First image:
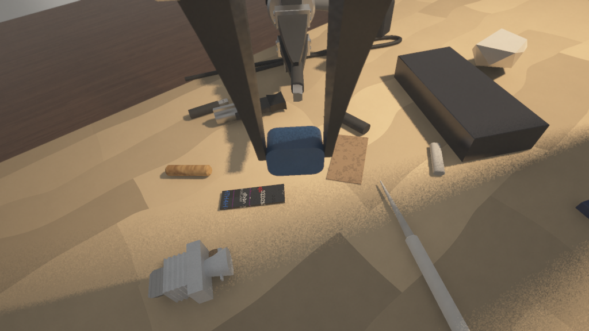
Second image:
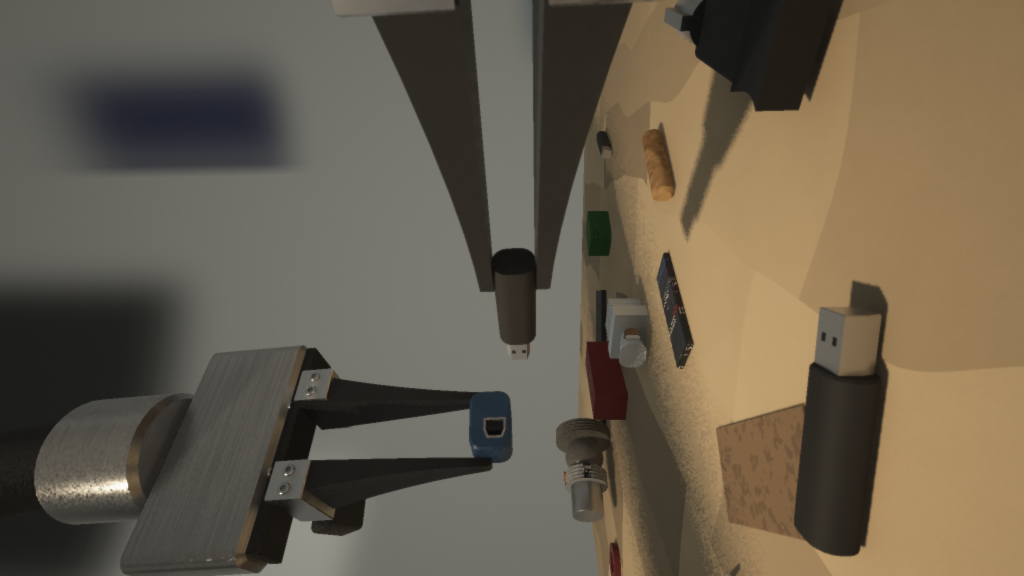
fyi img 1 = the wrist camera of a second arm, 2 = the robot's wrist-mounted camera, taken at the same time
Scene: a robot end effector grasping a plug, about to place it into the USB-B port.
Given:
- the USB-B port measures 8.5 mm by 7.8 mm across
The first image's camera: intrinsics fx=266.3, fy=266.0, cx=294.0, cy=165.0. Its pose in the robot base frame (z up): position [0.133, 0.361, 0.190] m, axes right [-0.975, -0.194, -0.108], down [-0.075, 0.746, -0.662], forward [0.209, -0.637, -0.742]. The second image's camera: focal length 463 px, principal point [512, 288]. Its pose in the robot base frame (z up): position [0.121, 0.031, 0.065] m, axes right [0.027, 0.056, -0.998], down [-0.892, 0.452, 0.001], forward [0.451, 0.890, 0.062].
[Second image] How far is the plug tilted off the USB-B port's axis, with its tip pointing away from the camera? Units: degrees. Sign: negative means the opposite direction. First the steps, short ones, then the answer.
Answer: If it were straight, the plug would be seen about 32° from end-on
It's seen about 31° from end-on
Its back end leans 32 - 31 = 1° toward the camera, so its tip points away from the camera
So: 1
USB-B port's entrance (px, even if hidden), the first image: [302, 141]
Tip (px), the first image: [297, 97]
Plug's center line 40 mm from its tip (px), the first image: [296, 71]
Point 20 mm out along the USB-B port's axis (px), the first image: [300, 119]
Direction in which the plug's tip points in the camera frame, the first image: [0.01, 0.74, -0.67]
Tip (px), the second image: [519, 351]
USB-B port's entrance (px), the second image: [494, 427]
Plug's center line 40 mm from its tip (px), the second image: [514, 280]
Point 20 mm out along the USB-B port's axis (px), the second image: [491, 408]
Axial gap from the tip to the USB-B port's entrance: 64.7 mm
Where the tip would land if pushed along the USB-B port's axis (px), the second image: [522, 425]
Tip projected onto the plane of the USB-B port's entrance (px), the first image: [302, 157]
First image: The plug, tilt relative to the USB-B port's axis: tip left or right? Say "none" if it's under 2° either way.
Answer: none
